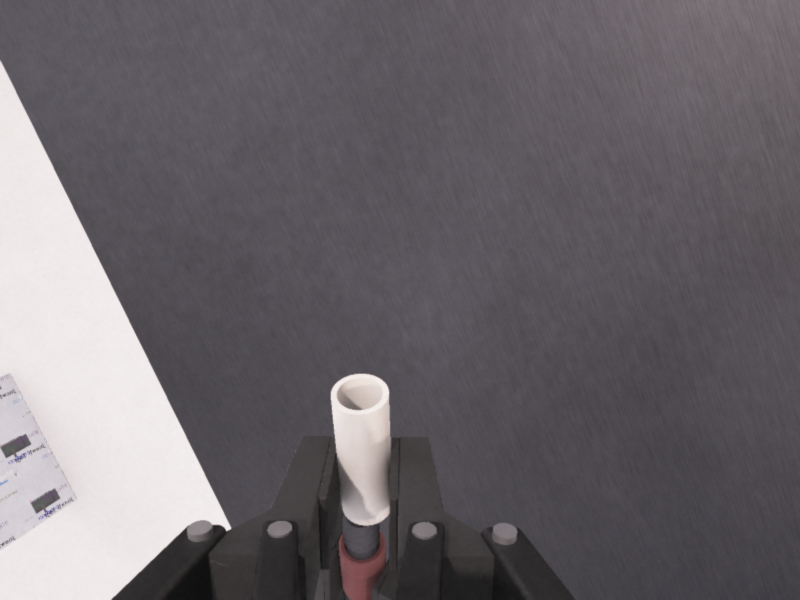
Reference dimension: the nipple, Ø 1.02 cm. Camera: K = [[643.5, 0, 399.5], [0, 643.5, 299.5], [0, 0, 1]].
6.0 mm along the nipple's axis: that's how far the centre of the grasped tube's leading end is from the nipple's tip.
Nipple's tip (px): (360, 514)
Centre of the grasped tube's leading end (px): (367, 504)
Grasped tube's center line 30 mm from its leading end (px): (361, 424)
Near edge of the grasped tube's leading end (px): (368, 526)
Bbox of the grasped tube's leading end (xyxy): [342, 484, 392, 526]
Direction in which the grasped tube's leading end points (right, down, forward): [0.01, 0.81, 0.58]
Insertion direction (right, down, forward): [-0.01, 0.77, 0.64]
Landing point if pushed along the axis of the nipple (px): (367, 517)
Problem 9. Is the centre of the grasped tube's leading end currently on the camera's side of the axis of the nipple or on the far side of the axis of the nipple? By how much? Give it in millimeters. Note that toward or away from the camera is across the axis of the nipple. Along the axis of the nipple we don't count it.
Camera's side, 1 mm
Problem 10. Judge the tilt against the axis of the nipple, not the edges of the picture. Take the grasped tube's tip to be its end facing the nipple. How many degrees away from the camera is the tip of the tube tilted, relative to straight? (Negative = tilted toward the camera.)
-4°
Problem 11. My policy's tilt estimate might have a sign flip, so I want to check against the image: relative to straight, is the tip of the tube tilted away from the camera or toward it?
The tip is tilted toward the camera.
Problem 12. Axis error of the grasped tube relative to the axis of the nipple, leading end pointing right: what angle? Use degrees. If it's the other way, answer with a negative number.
1
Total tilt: 4°
